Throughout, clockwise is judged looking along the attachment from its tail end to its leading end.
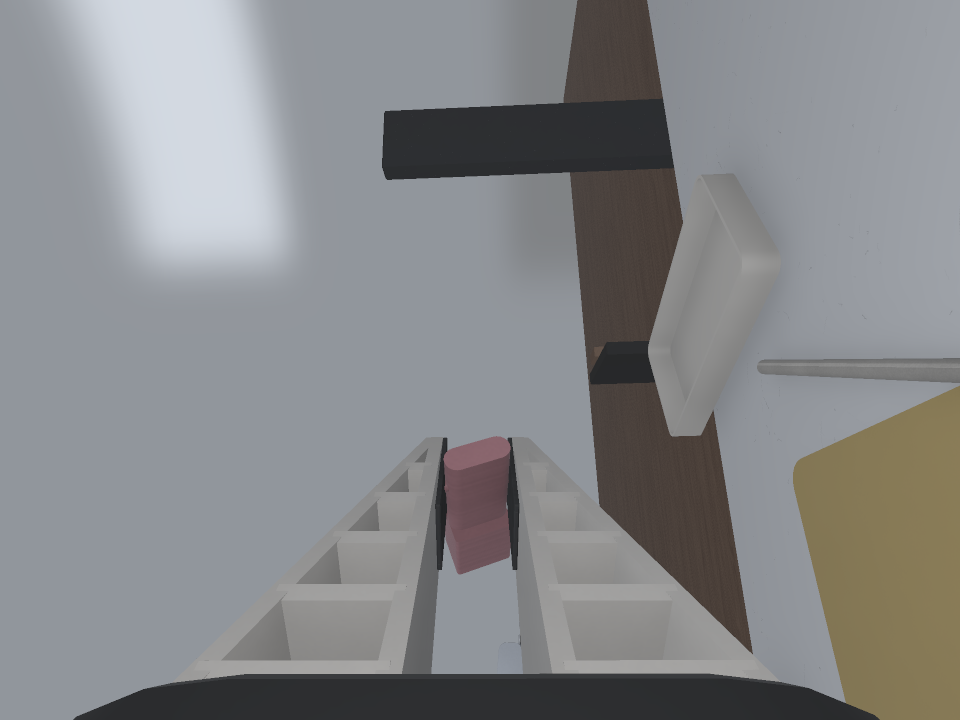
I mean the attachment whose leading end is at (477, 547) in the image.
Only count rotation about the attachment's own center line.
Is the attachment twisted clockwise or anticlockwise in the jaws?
anticlockwise
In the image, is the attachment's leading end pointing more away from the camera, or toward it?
away
